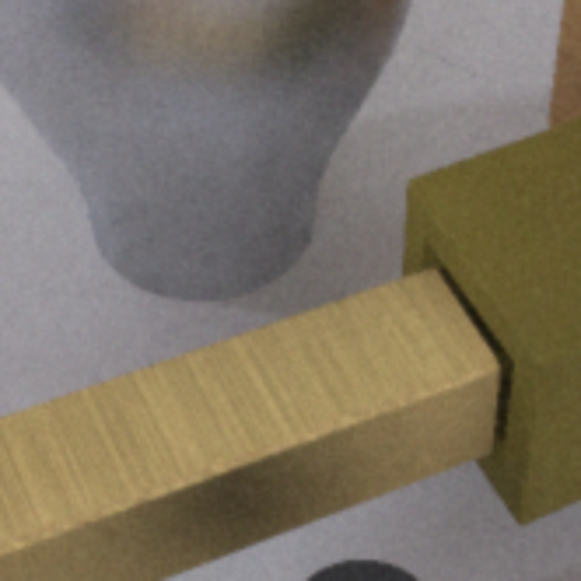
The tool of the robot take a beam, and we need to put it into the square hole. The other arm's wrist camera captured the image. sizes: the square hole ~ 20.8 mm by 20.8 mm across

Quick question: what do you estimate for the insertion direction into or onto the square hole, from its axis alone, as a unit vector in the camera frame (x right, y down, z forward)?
[0.88, -0.32, 0.35]
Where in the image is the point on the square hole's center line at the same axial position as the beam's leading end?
(451, 360)
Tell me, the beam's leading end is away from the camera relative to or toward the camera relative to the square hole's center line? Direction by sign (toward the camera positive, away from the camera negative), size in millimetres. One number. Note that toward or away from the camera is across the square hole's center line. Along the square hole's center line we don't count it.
3.8
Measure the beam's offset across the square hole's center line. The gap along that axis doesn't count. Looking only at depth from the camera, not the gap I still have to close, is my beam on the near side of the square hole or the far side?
It's on the near side.
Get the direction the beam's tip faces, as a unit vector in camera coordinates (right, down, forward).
[0.89, -0.30, 0.33]
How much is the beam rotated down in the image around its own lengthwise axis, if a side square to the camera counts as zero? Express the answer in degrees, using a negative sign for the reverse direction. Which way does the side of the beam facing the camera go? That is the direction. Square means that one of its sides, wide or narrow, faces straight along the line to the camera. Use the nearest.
-35
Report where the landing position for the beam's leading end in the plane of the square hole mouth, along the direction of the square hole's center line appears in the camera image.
(473, 356)
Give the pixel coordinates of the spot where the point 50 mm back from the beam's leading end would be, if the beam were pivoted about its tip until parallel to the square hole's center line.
(121, 497)
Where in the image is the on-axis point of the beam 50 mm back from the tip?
(116, 487)
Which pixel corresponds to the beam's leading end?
(461, 360)
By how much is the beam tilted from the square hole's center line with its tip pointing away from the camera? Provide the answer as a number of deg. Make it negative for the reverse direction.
-1
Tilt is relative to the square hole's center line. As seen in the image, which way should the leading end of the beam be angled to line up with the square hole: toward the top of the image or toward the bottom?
top
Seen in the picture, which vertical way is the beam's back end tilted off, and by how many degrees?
Up, 2°
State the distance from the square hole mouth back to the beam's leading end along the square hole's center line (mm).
1.9 mm
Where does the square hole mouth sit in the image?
(462, 356)
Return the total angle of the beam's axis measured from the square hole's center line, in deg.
2°
